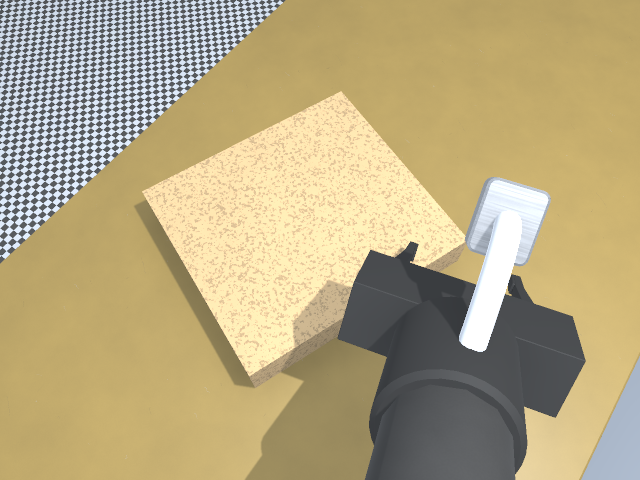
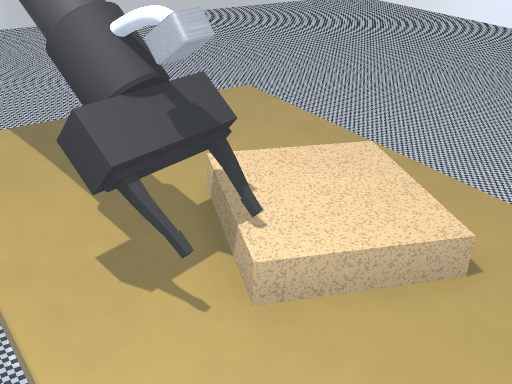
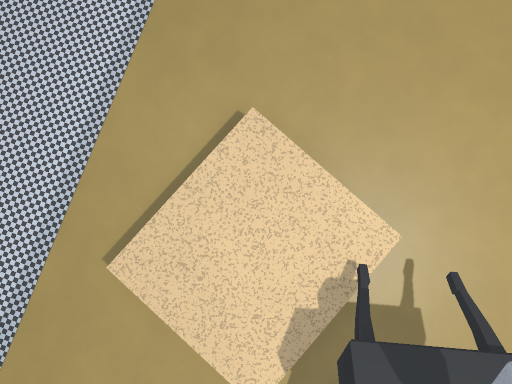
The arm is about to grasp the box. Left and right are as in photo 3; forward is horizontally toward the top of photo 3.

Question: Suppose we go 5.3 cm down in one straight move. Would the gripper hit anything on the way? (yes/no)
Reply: yes
